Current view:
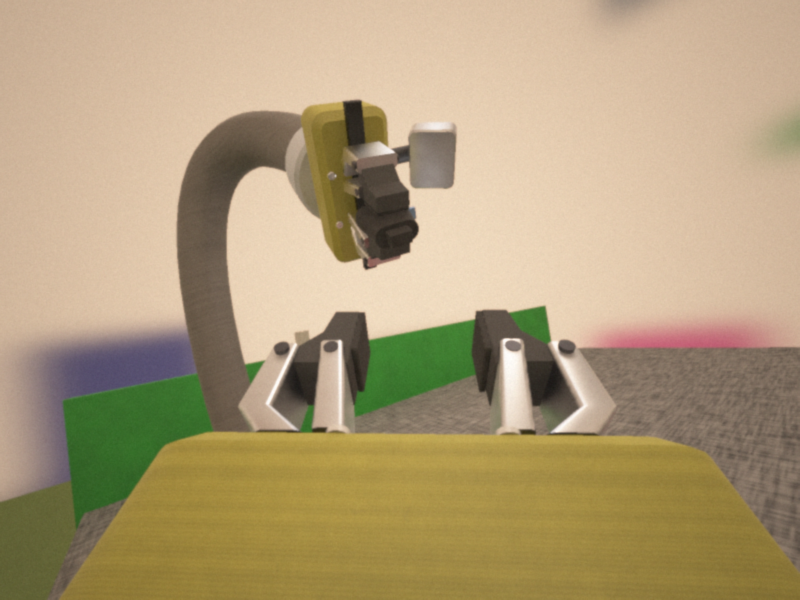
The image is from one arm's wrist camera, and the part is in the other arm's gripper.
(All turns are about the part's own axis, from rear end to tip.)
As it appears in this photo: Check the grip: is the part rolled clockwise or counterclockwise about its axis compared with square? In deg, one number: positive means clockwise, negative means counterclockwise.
-6
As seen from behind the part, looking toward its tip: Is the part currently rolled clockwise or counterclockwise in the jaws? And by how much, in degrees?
6° clockwise
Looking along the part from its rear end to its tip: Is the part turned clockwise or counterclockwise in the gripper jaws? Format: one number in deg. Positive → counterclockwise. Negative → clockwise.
-6
